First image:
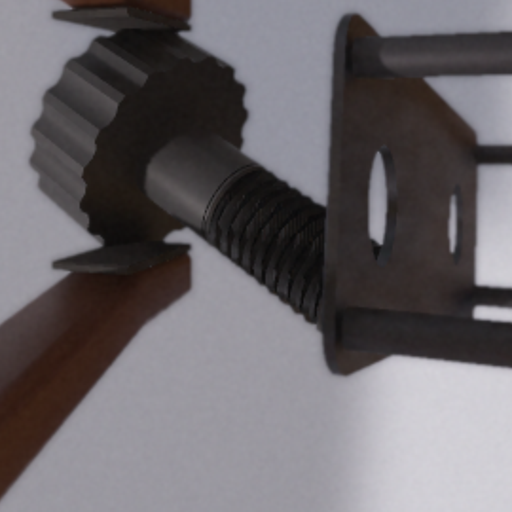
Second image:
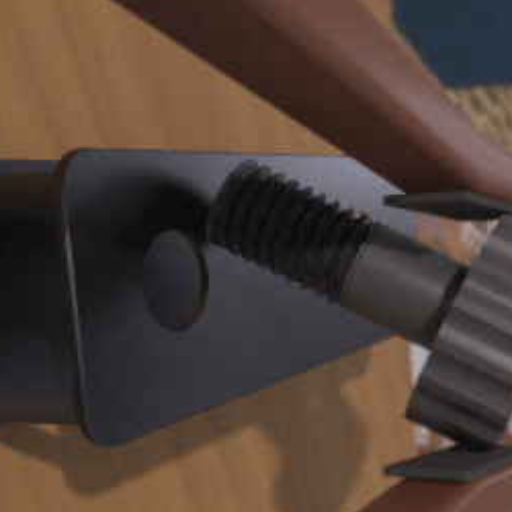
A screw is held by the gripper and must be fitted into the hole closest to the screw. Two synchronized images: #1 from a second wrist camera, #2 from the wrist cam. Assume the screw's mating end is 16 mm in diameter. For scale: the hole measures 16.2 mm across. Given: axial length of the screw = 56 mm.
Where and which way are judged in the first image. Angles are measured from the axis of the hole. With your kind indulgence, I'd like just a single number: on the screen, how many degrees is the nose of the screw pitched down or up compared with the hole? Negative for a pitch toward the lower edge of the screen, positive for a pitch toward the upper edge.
-29°
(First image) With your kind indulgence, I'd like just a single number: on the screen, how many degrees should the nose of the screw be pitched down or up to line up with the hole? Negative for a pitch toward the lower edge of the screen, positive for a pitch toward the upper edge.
+29°
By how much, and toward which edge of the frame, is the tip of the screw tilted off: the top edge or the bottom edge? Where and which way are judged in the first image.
29° toward the bottom edge
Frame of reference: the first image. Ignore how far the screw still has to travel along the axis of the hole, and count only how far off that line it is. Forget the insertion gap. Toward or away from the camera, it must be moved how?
Toward the camera
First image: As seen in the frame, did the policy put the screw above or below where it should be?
Below
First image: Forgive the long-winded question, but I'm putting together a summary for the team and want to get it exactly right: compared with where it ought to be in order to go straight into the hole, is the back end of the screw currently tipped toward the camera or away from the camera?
Away
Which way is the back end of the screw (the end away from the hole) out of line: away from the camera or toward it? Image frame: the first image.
Away from the camera
